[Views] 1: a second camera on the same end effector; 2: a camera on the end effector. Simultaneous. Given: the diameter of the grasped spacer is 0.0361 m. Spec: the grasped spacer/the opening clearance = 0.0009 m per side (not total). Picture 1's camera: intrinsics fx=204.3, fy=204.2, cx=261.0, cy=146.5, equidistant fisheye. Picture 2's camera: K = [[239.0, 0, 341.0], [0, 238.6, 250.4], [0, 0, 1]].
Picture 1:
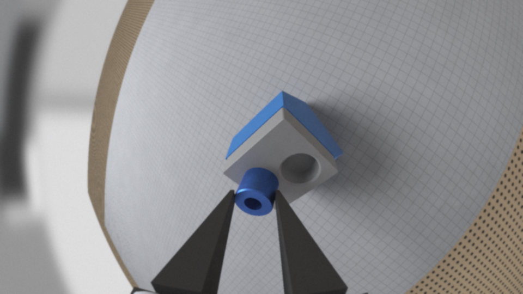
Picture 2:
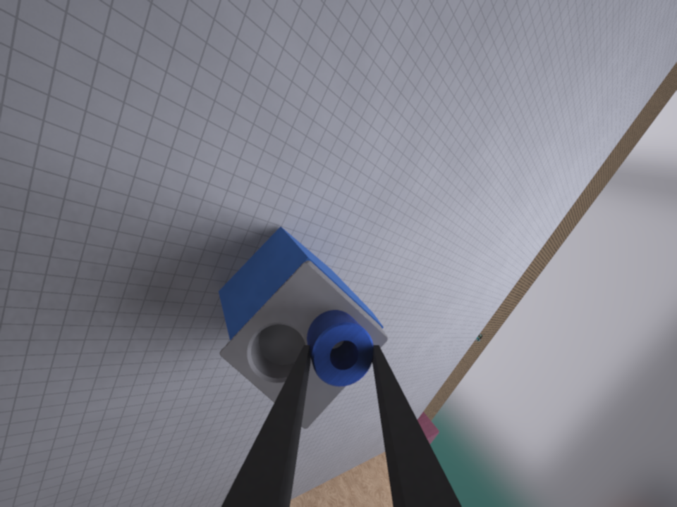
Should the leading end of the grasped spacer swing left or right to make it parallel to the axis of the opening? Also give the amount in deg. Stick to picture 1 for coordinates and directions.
Left, 10 deg

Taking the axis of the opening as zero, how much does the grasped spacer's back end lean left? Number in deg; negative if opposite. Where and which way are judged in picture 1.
+10

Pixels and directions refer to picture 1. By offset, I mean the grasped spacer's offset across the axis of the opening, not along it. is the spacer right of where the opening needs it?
no

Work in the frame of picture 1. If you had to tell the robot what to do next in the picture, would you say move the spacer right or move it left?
I'd say move it right.

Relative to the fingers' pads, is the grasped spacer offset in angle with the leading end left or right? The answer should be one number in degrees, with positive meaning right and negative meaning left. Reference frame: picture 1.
+14

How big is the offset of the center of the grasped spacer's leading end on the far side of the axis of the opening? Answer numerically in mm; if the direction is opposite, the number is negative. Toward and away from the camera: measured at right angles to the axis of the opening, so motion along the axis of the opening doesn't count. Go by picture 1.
+9

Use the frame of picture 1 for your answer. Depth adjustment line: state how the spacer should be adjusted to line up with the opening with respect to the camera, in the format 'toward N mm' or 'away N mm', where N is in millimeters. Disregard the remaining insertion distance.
toward 9 mm
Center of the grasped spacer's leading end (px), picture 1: (260,181)
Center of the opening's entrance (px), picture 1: (300,170)
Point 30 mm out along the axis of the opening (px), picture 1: (302,192)
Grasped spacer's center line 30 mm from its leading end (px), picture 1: (252,203)
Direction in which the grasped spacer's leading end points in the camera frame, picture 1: [0.23, -0.54, 0.81]
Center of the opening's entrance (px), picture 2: (278,352)
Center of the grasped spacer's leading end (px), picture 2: (333,336)
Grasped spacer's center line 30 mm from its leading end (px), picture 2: (344,355)
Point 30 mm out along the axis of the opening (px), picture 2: (267,375)
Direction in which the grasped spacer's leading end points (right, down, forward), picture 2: [-0.23, 0.00, 0.97]
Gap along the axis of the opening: 4 mm
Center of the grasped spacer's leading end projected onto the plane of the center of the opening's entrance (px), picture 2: (333,334)
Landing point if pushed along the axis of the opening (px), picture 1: (261,178)
